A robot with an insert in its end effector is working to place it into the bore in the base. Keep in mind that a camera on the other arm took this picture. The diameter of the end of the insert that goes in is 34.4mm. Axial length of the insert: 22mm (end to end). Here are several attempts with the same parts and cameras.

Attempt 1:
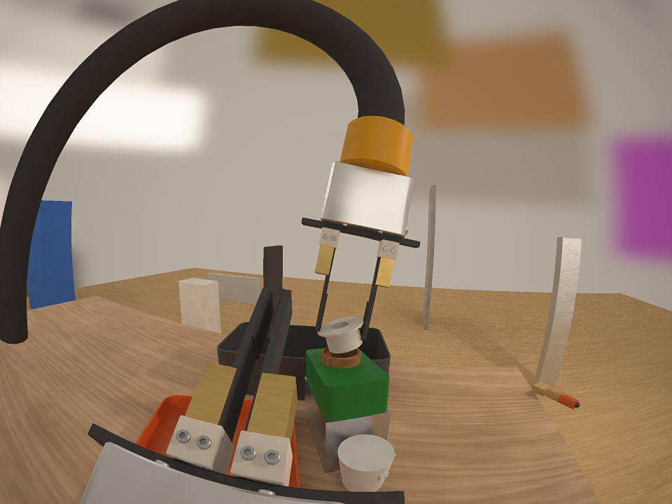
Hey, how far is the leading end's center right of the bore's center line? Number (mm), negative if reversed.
5

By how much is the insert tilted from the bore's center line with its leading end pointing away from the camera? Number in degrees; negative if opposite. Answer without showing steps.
4

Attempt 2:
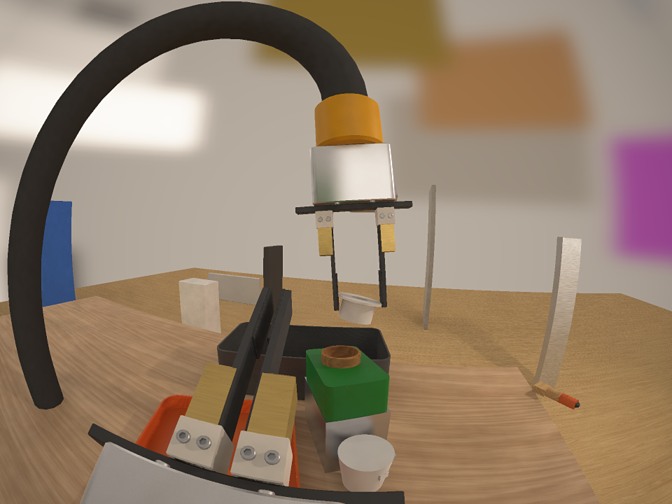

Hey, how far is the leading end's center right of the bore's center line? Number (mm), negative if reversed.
13

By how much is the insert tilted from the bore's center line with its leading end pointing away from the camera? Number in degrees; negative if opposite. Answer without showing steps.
-1
